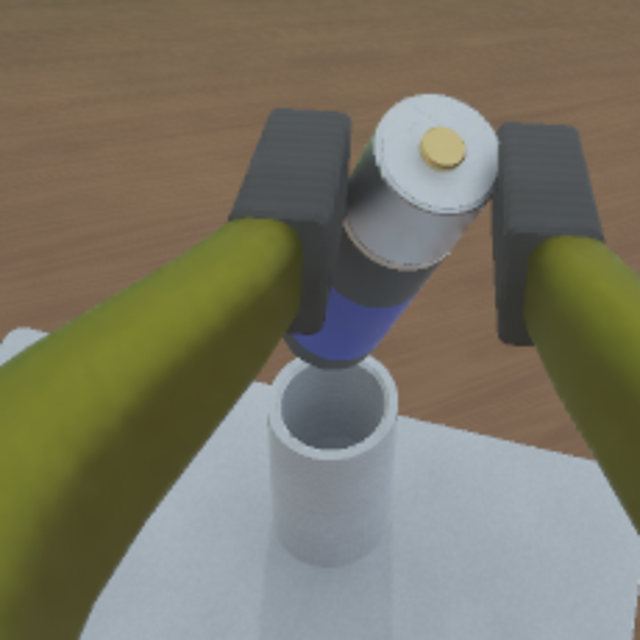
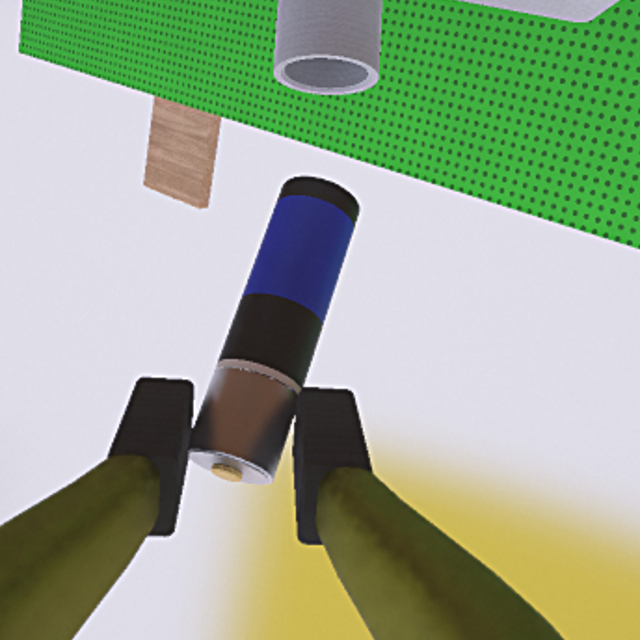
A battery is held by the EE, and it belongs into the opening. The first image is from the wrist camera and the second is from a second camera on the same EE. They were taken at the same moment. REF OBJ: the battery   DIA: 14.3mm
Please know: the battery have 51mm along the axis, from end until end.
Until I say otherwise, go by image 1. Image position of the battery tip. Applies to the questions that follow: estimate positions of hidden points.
(330, 318)
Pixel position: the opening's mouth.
(333, 401)
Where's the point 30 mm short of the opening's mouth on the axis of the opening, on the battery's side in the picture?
(334, 269)
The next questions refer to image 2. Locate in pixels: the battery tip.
(321, 198)
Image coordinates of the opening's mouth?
(325, 76)
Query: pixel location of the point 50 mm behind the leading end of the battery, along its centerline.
(228, 468)
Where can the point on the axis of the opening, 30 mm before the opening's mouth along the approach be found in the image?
(316, 237)
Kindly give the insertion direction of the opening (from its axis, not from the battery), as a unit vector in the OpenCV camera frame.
[0.06, -0.99, 0.15]
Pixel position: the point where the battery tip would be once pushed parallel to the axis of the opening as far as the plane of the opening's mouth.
(328, 69)
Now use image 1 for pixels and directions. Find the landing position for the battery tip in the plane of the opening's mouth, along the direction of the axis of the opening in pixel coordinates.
(329, 421)
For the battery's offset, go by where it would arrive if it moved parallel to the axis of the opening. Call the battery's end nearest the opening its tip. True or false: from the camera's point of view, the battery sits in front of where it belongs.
True
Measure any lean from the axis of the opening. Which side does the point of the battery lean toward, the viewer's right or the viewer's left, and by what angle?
The viewer's left, 13.3°
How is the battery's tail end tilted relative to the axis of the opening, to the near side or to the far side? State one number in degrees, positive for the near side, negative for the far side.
17.3
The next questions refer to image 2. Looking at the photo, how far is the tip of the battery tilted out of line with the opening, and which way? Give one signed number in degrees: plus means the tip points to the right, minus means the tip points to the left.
13.7°
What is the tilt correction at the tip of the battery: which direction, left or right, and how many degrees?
Left, 13.7°
